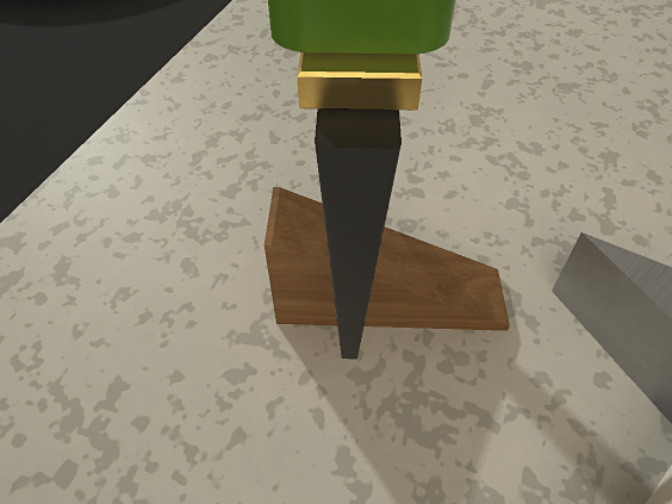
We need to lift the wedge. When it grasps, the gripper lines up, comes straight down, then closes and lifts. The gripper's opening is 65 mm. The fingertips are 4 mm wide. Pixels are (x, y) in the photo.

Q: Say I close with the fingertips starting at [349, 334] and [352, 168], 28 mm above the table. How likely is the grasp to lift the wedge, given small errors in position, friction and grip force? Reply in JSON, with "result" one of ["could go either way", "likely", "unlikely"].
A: {"result": "likely"}
